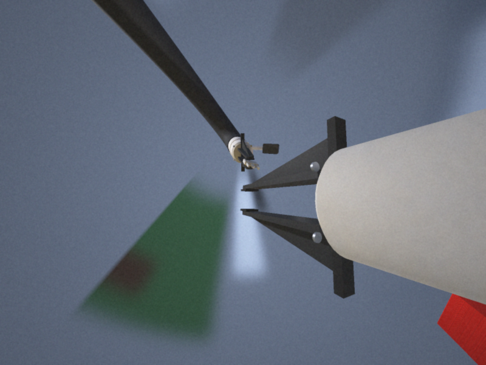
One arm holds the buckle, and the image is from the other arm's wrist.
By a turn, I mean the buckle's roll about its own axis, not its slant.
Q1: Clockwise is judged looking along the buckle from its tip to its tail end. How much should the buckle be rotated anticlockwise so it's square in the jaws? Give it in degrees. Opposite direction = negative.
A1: 17

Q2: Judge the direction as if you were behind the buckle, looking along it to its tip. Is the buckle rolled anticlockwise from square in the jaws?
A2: Yes

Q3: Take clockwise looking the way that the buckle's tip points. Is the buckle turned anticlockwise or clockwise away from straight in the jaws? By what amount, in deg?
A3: 17 deg anticlockwise
